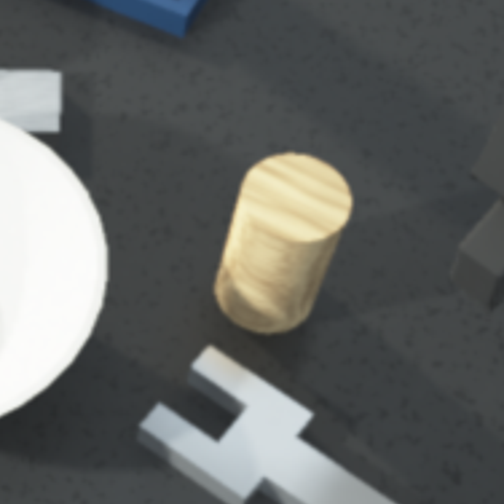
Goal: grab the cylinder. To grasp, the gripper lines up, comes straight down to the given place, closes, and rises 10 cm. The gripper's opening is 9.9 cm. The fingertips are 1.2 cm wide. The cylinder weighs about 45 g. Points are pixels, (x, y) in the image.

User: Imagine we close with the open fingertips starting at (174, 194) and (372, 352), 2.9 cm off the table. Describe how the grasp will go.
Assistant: It's held firmly, and lifts cleanly.
